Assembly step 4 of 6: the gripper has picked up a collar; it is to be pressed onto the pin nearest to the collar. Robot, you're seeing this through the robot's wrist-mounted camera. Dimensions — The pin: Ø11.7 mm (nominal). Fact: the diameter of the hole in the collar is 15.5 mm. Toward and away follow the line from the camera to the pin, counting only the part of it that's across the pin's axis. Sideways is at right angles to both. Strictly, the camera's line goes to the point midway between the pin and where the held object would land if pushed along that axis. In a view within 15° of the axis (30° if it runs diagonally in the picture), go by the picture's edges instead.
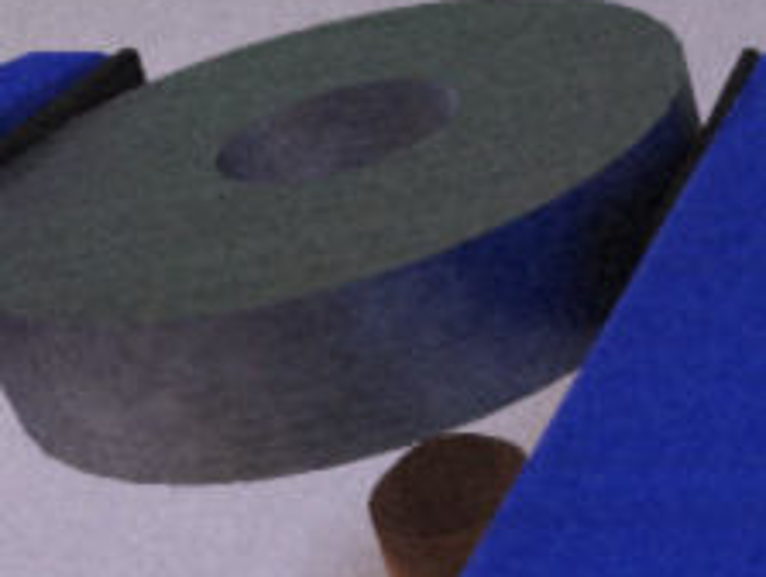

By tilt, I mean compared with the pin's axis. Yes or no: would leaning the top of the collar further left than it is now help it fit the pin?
no
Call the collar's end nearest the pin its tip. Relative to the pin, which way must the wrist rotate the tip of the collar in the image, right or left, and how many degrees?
Left, 3.4 degrees
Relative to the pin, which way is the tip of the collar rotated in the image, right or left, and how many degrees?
Right, 3.4 degrees
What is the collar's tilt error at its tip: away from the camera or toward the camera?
The tip is off by 3.4° toward the camera.
